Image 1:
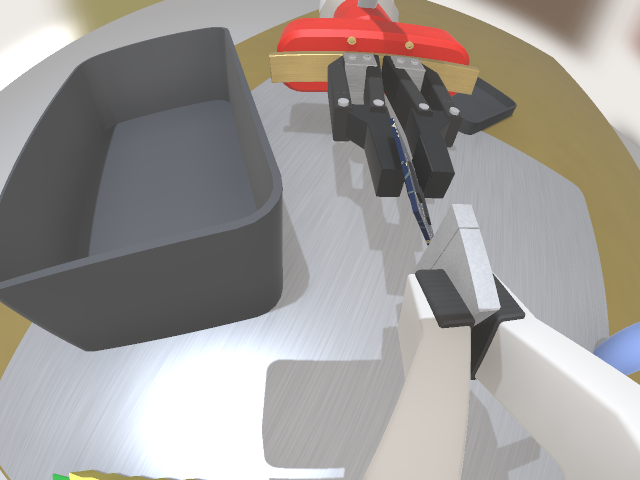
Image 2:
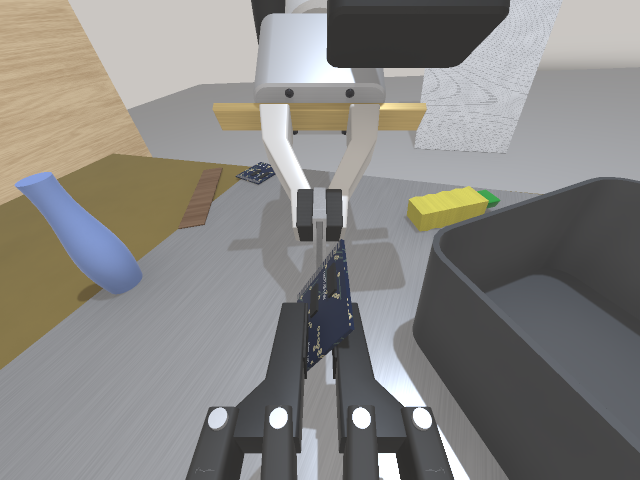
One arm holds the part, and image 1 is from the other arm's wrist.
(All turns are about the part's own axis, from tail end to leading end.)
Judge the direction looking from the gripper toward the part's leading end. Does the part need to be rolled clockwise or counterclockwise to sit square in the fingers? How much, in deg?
29° counterclockwise
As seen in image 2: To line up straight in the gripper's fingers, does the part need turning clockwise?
no
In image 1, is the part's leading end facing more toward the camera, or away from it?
toward
